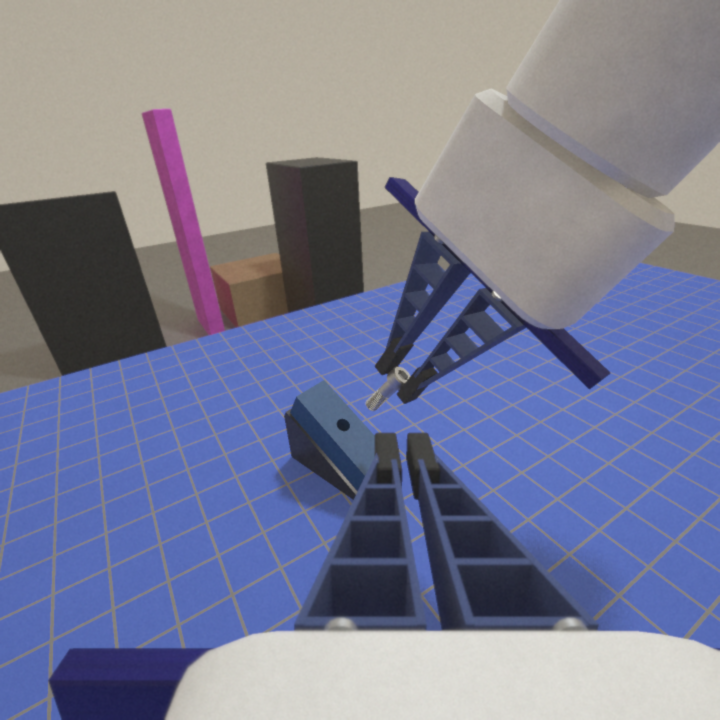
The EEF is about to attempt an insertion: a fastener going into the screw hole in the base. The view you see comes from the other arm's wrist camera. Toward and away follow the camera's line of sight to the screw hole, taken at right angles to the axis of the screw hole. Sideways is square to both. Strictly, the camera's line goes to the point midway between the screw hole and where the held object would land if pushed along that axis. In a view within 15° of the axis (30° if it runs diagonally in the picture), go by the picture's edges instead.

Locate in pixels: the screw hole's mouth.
[343, 424]

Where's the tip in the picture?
[370, 405]

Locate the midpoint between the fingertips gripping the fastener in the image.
[395, 382]

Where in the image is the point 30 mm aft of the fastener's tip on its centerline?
[402, 375]

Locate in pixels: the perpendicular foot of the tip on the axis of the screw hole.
[357, 402]

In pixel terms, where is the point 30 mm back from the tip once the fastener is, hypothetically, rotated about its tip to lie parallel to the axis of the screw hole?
[390, 376]

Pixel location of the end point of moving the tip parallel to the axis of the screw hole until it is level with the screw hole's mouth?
[355, 427]

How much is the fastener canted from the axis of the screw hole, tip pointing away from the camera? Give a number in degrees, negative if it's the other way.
-11

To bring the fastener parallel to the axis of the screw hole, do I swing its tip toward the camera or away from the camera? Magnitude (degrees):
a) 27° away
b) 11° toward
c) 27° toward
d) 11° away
d

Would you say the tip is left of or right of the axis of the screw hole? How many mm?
Right, 7.5 mm

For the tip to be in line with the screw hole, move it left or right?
Left
